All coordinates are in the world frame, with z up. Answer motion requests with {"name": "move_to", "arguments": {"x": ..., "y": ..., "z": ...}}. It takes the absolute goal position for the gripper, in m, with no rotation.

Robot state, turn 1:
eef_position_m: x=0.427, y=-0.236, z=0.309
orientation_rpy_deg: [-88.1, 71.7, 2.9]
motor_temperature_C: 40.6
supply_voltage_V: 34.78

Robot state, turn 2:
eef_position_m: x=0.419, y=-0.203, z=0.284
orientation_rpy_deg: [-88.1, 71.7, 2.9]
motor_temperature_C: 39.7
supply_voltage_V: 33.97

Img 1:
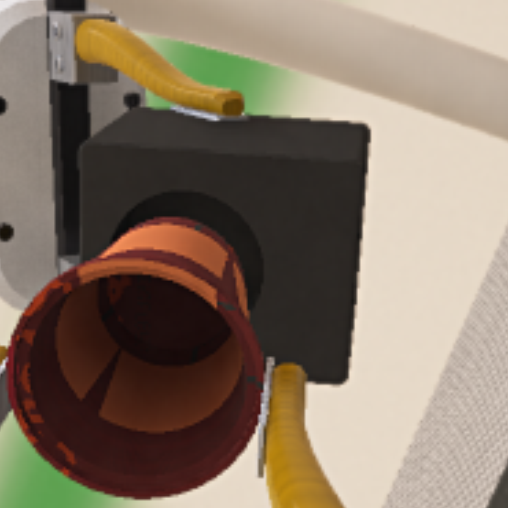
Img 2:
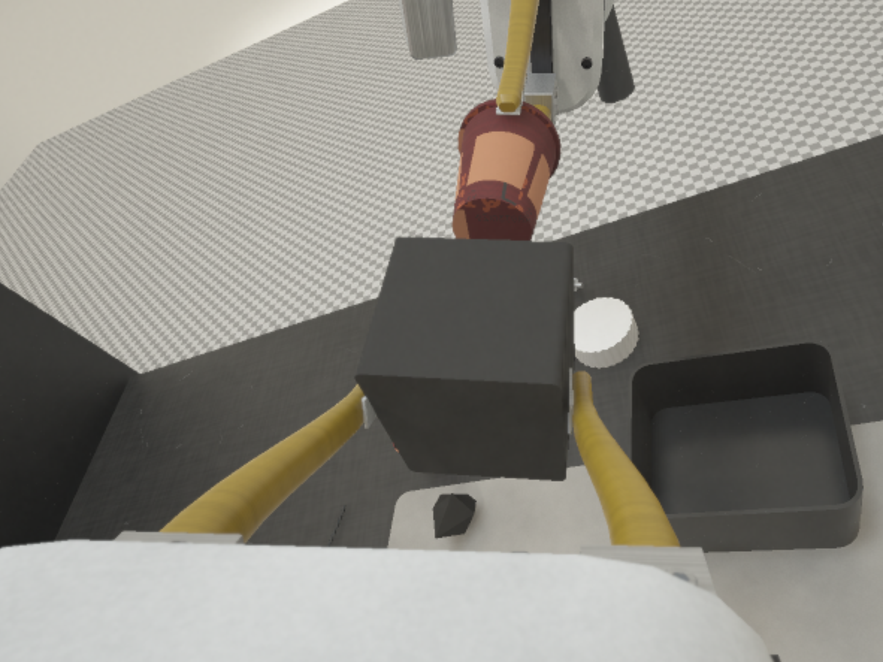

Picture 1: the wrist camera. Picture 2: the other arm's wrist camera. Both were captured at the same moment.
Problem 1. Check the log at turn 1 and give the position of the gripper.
x=0.427, y=-0.236, z=0.309

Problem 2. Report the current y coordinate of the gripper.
-0.203
